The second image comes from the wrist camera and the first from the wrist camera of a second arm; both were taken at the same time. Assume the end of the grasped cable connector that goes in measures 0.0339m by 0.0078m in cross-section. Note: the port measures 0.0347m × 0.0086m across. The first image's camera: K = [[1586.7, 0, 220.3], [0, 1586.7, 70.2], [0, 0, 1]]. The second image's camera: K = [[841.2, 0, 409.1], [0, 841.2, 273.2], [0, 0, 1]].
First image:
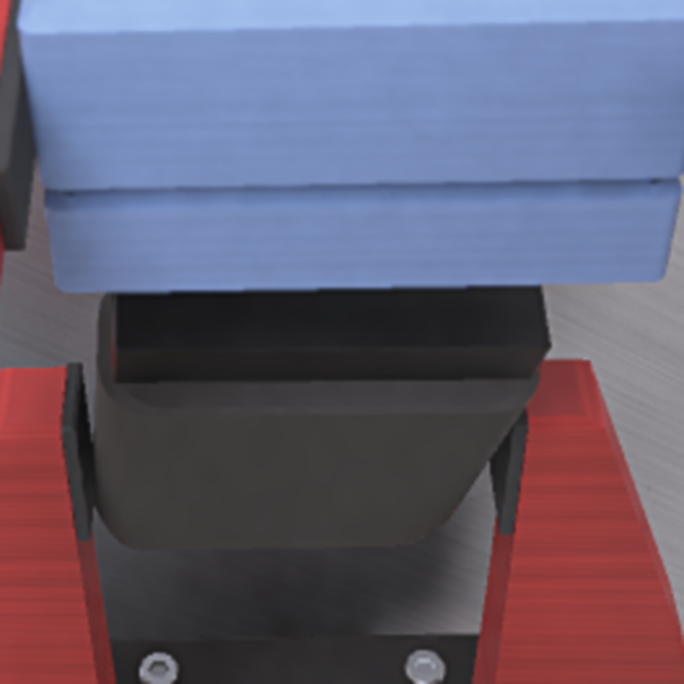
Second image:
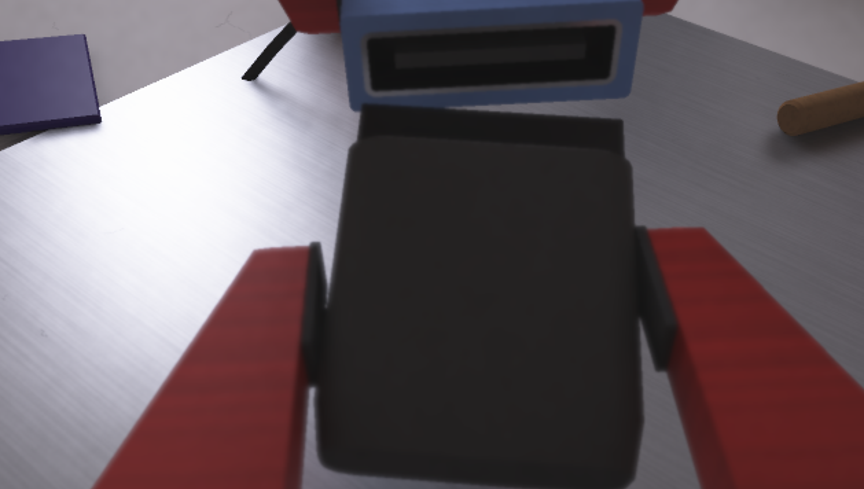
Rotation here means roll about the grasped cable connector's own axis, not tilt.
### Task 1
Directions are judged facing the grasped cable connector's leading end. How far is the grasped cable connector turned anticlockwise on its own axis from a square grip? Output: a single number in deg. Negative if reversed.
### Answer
2.1
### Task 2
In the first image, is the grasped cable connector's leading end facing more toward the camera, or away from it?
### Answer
toward
